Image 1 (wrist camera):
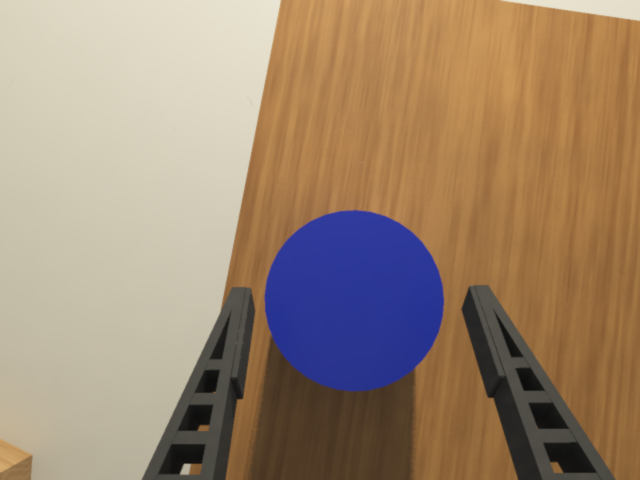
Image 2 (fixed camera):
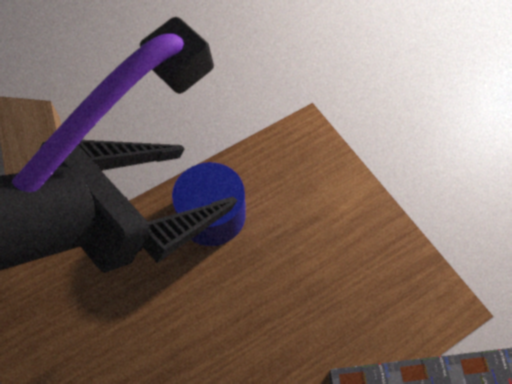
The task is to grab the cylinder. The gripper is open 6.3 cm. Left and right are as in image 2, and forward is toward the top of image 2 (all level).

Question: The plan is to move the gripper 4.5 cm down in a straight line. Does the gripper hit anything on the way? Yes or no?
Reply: Yes
